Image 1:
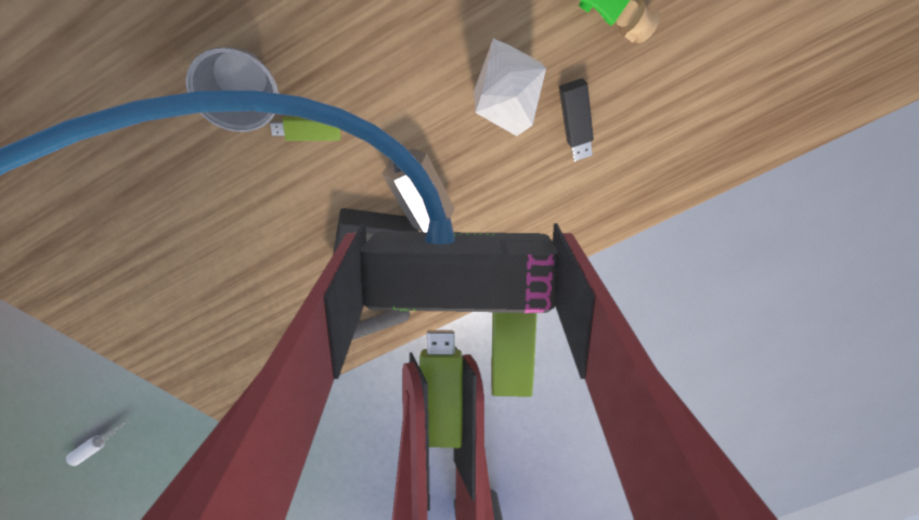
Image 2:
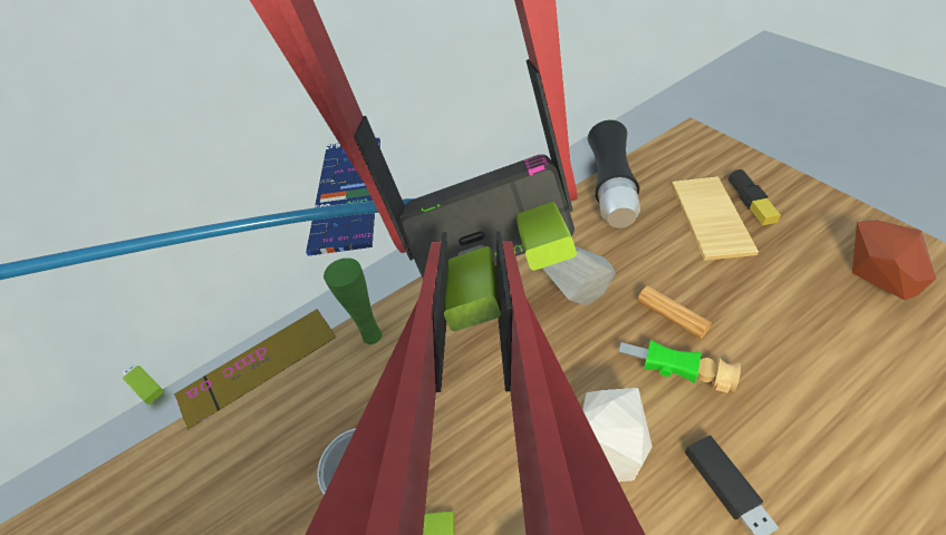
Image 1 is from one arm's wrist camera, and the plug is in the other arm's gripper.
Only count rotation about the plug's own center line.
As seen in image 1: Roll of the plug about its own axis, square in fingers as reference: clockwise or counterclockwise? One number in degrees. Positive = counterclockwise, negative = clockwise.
-19.6
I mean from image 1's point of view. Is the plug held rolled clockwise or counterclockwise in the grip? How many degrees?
Clockwise, 19.6°
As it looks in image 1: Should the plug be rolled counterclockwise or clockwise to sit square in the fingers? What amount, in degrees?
Counterclockwise, 19.6°
